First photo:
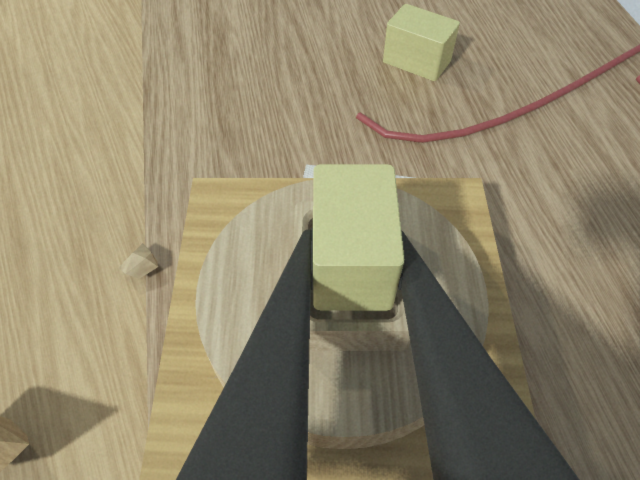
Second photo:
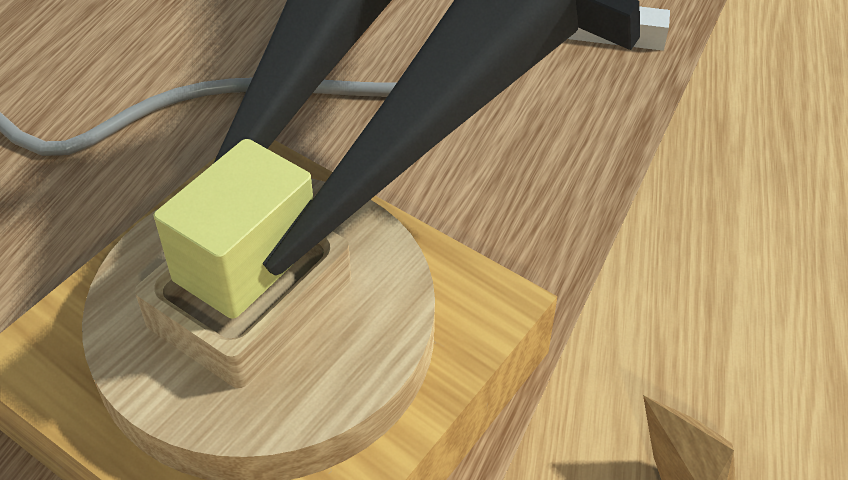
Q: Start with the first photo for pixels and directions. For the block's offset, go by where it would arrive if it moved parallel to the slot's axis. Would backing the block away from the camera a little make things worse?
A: No
